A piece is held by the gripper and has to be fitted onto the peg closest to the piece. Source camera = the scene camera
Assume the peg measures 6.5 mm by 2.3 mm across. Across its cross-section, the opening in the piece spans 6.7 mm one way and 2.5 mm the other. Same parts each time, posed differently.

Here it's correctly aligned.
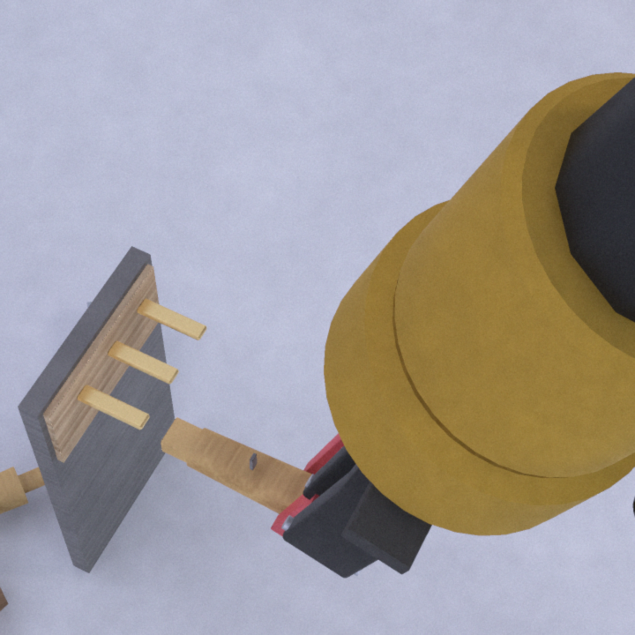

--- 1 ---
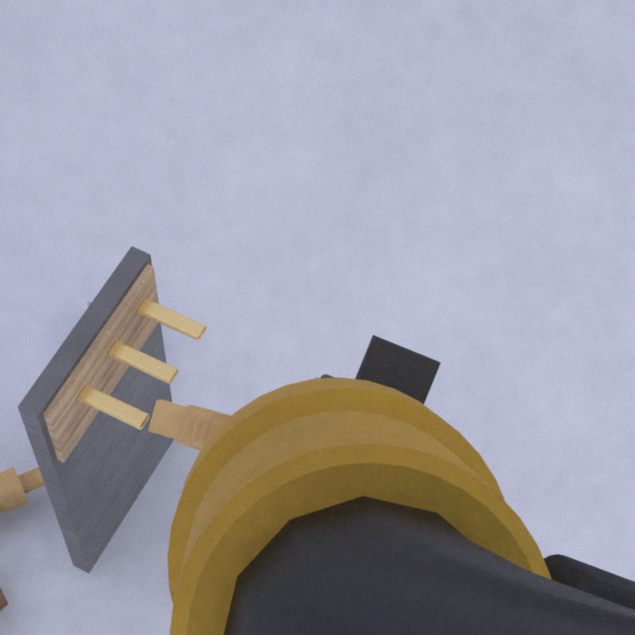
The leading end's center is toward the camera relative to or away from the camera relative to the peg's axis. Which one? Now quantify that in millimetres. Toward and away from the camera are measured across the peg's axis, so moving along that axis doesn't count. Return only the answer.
4 mm toward
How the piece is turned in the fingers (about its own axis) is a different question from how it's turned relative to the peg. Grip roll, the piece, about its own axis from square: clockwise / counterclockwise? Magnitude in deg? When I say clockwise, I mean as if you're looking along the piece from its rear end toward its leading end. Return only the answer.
0°
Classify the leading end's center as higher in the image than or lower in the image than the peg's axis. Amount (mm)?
4 mm higher
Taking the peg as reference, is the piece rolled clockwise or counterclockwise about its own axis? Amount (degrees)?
30° counterclockwise
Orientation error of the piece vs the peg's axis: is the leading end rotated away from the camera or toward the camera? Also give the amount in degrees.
4° toward
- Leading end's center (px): x=154, y=415
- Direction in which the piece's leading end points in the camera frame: [-0.95, -0.27, 0.14]

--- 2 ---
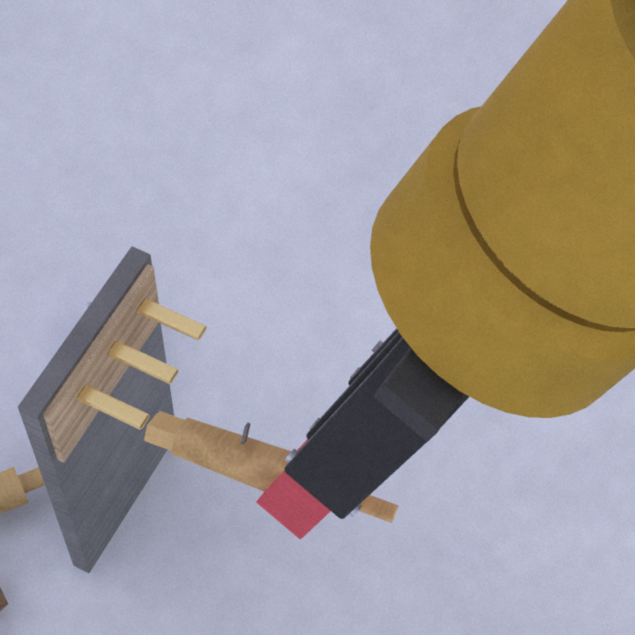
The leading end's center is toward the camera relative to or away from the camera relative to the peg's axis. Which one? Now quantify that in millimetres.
0 mm
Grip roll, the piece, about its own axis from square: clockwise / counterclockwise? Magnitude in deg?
18° clockwise
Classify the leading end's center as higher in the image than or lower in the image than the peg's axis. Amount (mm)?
0 mm
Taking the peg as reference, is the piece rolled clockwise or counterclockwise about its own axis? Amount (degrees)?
34° clockwise
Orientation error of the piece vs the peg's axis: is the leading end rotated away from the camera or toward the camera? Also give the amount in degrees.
2° toward
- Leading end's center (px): x=151, y=425
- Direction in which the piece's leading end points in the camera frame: [-0.93, -0.32, 0.18]
